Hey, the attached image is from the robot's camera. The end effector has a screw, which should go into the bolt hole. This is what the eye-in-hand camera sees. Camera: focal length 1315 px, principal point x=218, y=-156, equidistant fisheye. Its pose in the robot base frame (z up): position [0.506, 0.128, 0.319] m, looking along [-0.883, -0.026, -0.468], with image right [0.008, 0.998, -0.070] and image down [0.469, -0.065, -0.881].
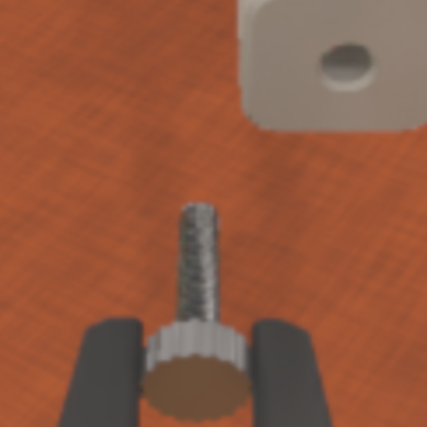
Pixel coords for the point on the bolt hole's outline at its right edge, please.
x=373, y=66

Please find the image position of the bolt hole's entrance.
x=347, y=67

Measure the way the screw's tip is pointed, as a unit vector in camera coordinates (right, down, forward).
[0.00, -0.46, 0.89]

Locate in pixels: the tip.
x=199, y=215

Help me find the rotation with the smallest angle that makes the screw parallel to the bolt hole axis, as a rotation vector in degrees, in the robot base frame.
[0, 5, 0]

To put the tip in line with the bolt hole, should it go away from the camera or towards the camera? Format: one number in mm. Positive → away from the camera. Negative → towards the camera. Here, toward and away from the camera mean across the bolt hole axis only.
-21

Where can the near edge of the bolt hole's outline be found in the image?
x=347, y=48

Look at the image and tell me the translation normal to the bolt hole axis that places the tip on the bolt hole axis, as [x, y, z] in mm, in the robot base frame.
[1.4, 18.3, 21.2]

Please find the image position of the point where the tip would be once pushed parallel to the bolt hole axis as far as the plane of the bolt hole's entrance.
x=199, y=205

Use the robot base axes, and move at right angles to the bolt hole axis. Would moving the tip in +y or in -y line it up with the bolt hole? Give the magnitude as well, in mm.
18 mm +y

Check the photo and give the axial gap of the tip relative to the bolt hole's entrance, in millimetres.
2

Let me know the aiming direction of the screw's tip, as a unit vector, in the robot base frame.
[-1.00, 0.01, -0.01]

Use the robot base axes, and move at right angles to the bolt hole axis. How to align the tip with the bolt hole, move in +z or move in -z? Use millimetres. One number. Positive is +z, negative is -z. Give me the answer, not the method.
21

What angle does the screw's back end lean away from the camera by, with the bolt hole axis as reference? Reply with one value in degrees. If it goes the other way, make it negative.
-5

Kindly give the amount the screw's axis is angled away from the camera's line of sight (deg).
43
